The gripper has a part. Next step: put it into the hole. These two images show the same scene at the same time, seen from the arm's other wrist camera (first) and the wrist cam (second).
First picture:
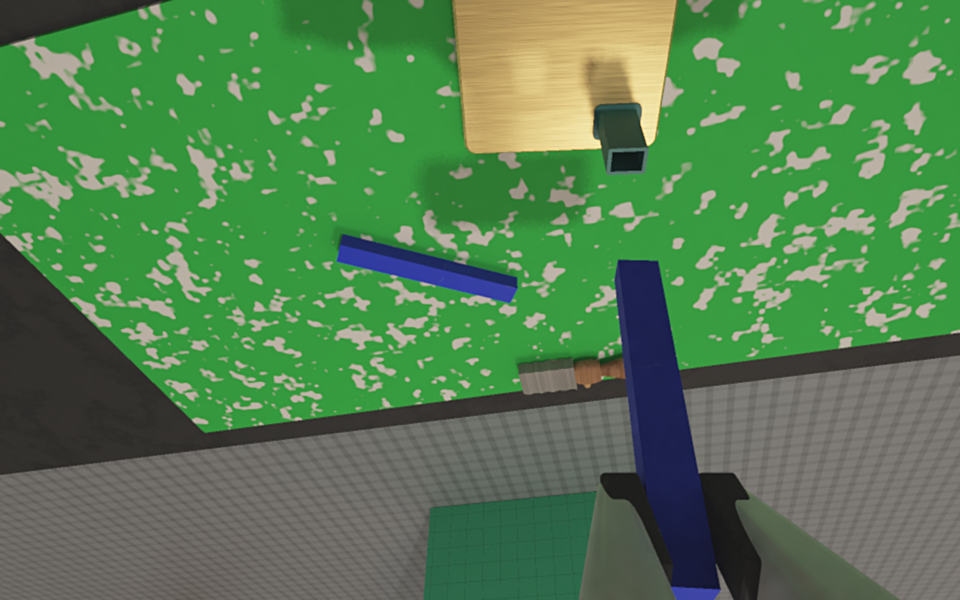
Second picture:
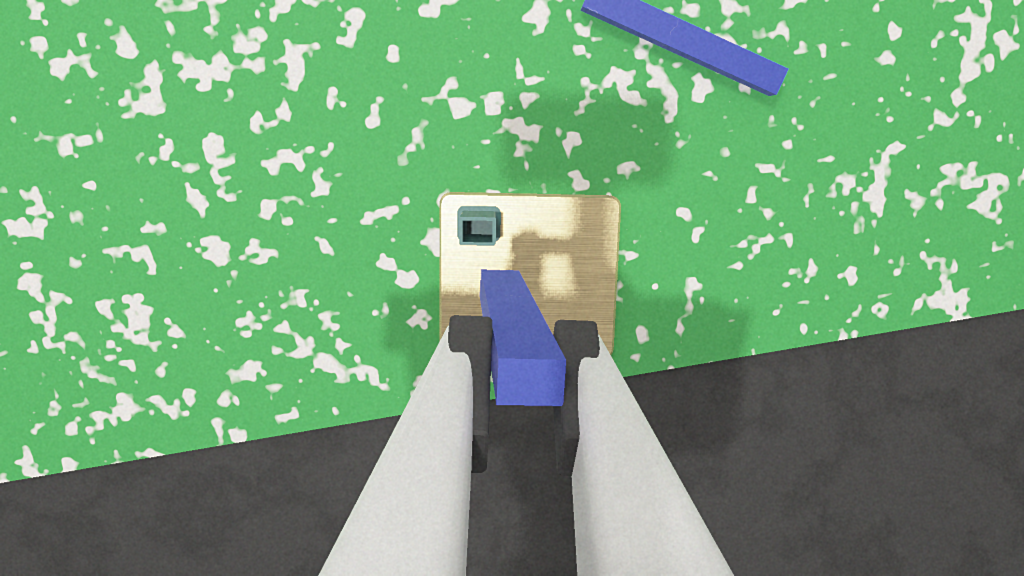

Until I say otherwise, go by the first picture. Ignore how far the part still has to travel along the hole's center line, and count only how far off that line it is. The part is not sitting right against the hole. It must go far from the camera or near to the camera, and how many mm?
Far from the camera, by 8.6 mm.

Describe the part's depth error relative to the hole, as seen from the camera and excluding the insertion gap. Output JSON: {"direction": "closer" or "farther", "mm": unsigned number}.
{"direction": "closer", "mm": 8.6}

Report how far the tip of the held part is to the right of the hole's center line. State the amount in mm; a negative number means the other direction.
-4.9

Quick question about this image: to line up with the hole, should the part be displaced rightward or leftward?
It should be displaced rightward.

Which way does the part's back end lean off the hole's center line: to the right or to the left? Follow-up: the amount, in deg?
left, 3°
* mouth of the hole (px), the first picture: (627, 161)
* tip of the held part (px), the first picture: (635, 270)
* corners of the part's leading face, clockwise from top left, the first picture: (617, 259), (658, 260), (653, 281), (614, 280)
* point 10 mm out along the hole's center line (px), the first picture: (631, 178)
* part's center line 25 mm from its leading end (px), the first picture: (647, 344)
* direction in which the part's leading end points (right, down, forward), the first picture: [0.06, -0.72, 0.69]
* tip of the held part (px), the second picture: (499, 283)
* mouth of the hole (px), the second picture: (477, 231)
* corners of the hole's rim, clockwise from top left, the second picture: (462, 220), (492, 220), (492, 242), (462, 242)
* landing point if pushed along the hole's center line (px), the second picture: (497, 250)
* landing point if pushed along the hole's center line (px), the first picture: (607, 144)
